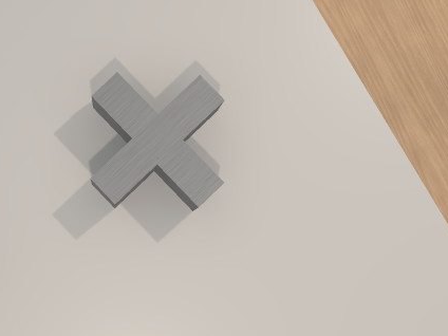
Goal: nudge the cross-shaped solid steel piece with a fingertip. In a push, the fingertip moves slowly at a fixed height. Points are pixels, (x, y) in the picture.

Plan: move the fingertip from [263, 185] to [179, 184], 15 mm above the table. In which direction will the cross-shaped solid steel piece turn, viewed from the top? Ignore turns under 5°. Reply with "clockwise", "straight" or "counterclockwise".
clockwise

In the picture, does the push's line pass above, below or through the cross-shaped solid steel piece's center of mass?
Below it
